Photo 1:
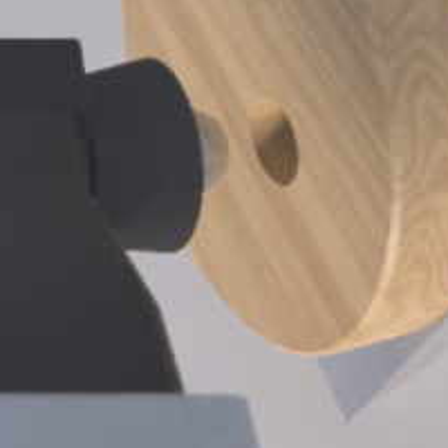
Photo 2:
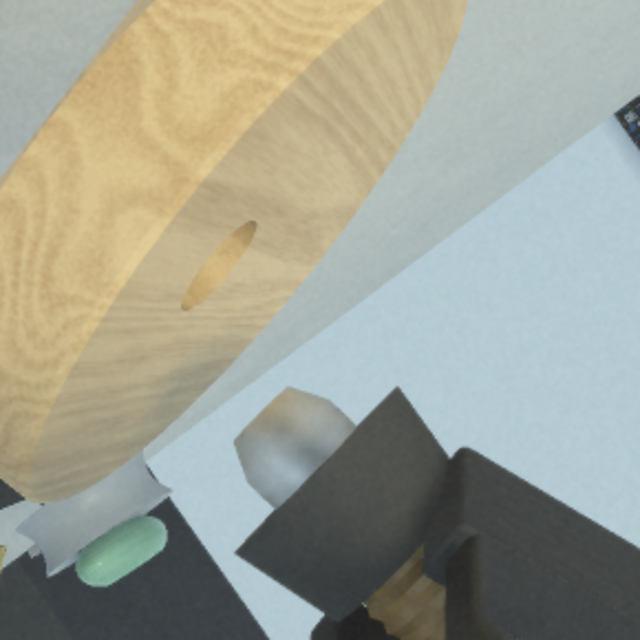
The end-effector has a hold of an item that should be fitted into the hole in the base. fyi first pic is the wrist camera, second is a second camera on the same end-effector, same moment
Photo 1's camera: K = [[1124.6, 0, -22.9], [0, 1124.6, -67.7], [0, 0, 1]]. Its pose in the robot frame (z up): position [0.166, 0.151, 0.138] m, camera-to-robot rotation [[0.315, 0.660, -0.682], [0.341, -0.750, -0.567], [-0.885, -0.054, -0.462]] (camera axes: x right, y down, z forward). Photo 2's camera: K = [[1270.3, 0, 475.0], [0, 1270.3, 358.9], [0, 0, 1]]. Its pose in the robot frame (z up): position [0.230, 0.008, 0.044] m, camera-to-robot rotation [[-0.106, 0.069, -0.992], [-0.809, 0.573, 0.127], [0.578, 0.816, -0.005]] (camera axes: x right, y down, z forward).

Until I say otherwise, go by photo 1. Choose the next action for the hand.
Tilt the item's back end 6° down in the image and 4° farther from the camera, pivoting on its tip. Shift the item 0.9 mm down in the image and 10.7 mm farther from the camera. Then guide it straight in.

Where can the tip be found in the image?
(212, 148)

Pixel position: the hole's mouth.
(273, 141)

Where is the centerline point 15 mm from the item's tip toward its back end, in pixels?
(115, 157)

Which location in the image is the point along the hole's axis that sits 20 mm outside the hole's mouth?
(155, 167)

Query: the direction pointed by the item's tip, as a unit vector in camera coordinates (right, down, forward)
[0.95, -0.03, 0.31]

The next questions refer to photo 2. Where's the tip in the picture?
(261, 413)

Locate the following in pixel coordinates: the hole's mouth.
(219, 265)

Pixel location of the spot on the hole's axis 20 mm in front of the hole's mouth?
(351, 371)

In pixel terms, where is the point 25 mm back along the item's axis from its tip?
(416, 565)

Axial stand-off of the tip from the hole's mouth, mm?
15.2 mm

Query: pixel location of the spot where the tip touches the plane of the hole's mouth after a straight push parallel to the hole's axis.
(158, 331)

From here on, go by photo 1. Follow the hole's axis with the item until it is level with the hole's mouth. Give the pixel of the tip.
(307, 128)
